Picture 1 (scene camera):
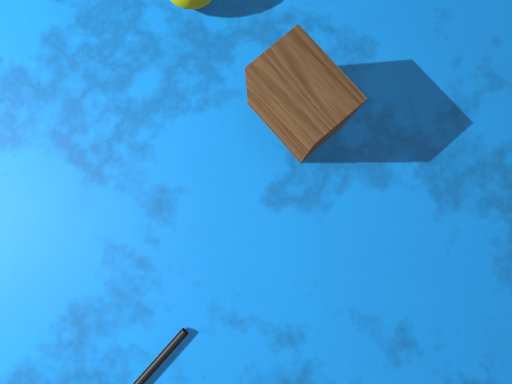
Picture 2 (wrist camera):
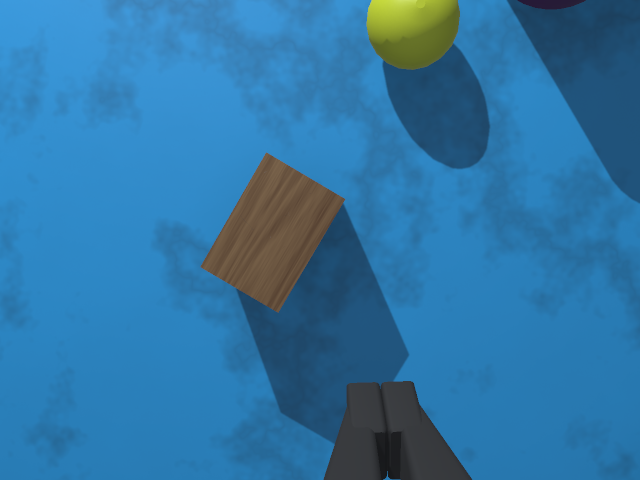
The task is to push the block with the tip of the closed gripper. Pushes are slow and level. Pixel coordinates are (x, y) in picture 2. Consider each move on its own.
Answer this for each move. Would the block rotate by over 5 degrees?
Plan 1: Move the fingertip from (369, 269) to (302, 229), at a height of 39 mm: Yes
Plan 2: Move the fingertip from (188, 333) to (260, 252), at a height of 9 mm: No
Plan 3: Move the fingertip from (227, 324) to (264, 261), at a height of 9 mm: No
